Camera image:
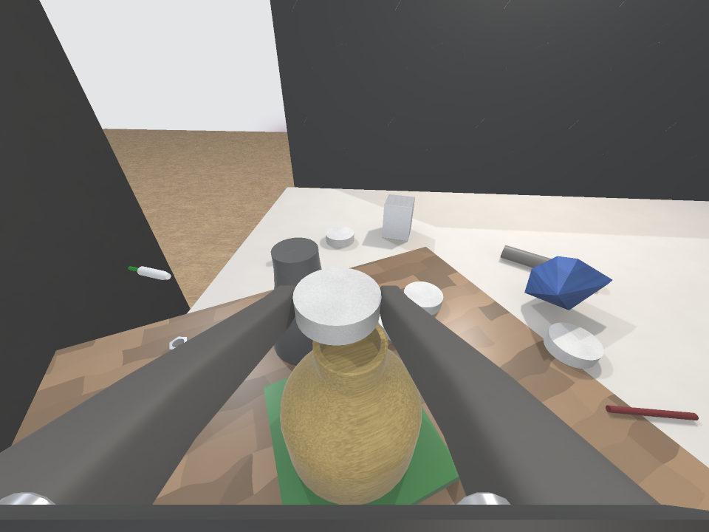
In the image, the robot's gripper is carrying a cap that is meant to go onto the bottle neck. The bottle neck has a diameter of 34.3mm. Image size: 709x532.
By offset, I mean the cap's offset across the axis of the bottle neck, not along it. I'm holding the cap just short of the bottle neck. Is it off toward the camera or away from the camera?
It's off away from the camera.
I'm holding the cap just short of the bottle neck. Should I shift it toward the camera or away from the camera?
I should shift it toward the camera.
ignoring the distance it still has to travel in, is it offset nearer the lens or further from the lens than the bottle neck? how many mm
further from the lens, 7.9 mm
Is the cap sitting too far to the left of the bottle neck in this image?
Yes
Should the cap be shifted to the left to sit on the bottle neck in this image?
No
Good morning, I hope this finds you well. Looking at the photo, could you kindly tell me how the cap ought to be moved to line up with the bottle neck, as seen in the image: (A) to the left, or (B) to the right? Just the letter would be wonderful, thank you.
B
